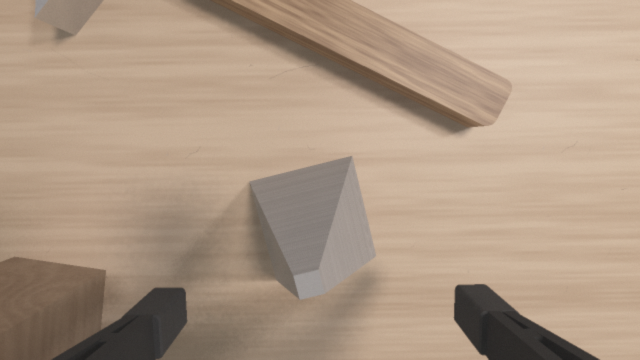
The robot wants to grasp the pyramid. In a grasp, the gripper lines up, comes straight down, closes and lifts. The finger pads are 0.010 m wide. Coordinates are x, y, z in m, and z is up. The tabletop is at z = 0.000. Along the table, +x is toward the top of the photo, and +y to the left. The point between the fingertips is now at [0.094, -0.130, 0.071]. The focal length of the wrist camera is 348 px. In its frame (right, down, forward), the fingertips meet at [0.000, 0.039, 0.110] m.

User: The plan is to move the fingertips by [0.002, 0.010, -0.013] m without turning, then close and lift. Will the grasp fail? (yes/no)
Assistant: no

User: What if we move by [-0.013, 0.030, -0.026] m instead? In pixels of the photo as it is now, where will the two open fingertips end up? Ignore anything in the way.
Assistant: [137, 305] and [351, 303]

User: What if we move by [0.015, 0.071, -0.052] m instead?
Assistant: [73, 220] and [256, 218]

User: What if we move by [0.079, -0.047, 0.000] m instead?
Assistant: [336, 46] and [625, 43]

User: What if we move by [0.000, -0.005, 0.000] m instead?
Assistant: [201, 305] and [468, 302]

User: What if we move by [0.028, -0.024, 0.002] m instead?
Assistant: [259, 219] and [540, 217]

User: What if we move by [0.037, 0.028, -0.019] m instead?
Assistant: [124, 182] and [359, 179]
